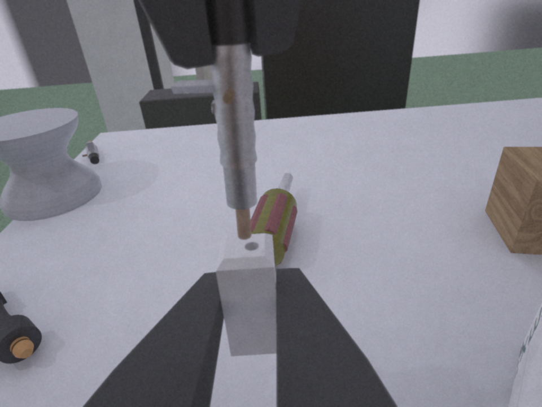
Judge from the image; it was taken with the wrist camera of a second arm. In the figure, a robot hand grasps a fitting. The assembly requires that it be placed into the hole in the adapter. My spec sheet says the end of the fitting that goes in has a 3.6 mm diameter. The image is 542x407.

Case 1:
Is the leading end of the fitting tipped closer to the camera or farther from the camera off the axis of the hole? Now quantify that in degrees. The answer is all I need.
farther, 1°
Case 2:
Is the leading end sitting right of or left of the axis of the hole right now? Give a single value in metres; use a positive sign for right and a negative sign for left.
-0.0015
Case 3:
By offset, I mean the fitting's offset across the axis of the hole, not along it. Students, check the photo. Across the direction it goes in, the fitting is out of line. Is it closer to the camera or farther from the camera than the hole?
Closer
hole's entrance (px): (251, 246)
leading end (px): (244, 235)
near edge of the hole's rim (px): (252, 250)
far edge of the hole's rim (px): (251, 242)
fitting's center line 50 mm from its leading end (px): (227, 16)
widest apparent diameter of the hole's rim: 14 px
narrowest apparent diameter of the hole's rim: 8 px
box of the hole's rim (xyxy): [244, 241, 258, 250]
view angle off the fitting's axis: 55°
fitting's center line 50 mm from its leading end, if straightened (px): (218, 17)
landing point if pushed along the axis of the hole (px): (246, 252)
